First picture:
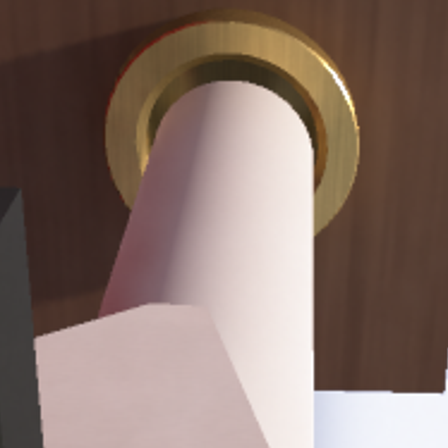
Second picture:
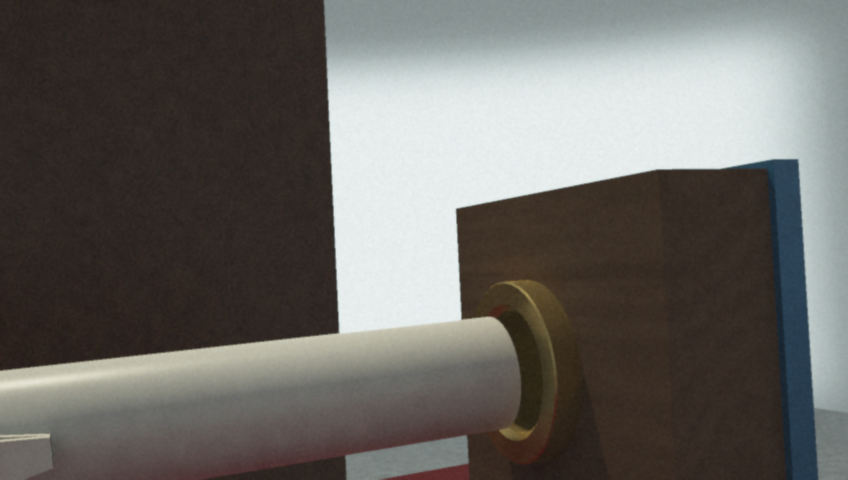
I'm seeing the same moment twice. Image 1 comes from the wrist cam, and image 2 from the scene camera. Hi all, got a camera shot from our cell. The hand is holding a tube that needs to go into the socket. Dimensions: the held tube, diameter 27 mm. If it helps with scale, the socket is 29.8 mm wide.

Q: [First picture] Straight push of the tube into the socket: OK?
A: Yes. It's lined up and straight, so push it straight in.
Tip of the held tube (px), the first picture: (234, 158)
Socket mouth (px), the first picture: (232, 147)
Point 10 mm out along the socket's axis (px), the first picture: (231, 168)
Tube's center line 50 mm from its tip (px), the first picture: (215, 277)
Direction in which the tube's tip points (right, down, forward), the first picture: [-0.08, -0.52, 0.85]
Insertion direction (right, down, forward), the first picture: [-0.10, -0.54, 0.83]
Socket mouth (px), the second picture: (508, 372)
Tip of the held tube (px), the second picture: (494, 372)
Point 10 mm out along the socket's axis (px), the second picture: (471, 376)
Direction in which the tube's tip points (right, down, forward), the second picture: [0.93, -0.07, 0.37]
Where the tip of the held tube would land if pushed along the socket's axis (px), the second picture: (508, 371)
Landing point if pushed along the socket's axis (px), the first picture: (234, 150)
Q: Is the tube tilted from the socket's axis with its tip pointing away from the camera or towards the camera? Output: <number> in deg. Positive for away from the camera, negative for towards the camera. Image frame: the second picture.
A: -1
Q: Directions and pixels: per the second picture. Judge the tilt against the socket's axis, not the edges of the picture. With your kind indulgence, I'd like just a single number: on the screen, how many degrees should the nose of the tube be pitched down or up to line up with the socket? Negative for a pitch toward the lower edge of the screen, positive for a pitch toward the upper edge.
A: -2°
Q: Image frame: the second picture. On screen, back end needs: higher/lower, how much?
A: Higher, 2°
